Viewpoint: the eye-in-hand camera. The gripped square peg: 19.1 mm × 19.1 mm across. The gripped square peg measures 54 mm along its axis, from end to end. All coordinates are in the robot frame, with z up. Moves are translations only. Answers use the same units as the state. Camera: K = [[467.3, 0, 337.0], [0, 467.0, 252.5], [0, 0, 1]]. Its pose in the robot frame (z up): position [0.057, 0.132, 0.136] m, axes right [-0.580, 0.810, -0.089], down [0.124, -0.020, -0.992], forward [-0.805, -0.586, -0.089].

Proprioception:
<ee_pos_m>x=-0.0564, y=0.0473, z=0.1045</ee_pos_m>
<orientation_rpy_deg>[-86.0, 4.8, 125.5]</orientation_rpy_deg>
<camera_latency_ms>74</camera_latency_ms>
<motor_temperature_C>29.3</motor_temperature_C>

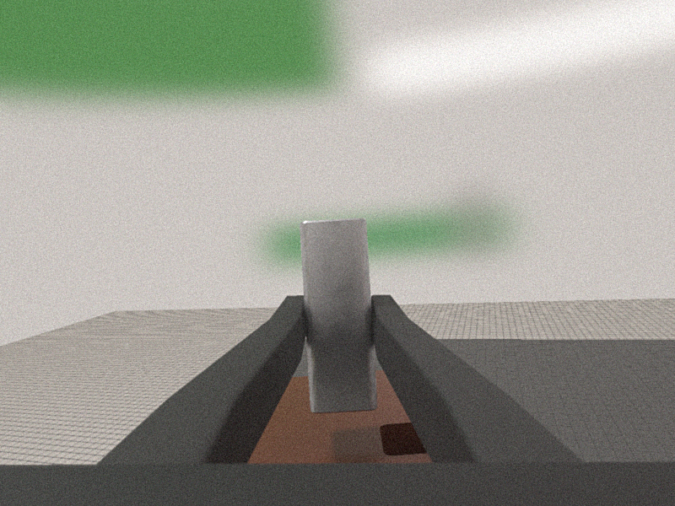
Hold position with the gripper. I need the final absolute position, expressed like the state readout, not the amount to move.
x=-0.0564, y=0.0473, z=0.1045
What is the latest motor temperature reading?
29.3 C
